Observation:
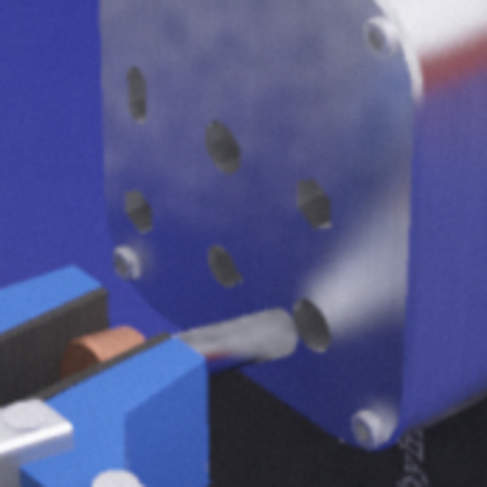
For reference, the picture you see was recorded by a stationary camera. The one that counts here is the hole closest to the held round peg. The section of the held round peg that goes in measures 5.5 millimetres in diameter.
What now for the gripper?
Swing the held round peg's tail end 8° down in the image and 7° farther from the camera, pivoting on its tip. Move the held round peg 0.8 mm down in the image and 2.8 mm closer to the camera. Then push it straight in.
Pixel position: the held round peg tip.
[281, 331]
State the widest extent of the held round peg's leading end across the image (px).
47 px
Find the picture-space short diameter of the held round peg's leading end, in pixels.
30 px
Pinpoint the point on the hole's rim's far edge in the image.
[297, 331]
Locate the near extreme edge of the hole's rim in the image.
[325, 318]
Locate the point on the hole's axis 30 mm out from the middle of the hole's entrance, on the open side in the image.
[104, 423]
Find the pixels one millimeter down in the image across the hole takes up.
8.7
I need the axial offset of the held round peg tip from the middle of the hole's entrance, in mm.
2.4 mm
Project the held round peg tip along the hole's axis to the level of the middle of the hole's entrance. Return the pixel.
[296, 324]
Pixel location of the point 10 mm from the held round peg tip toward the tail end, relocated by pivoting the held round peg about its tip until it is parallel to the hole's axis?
[214, 363]
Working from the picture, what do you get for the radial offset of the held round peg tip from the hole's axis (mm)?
2.9 mm
